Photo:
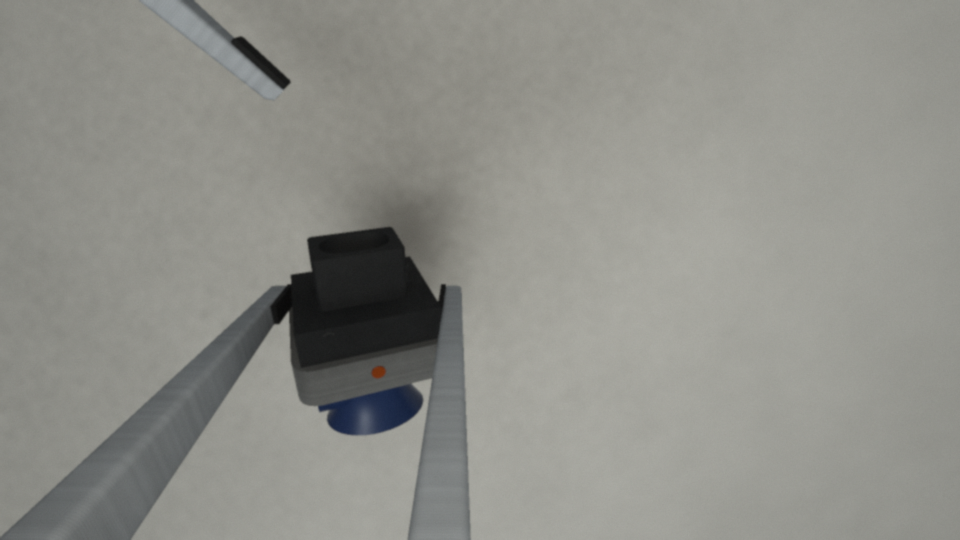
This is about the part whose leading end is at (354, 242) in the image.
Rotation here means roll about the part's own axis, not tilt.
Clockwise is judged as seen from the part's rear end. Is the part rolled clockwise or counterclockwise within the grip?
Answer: clockwise

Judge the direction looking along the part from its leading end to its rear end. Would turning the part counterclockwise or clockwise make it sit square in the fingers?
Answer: clockwise
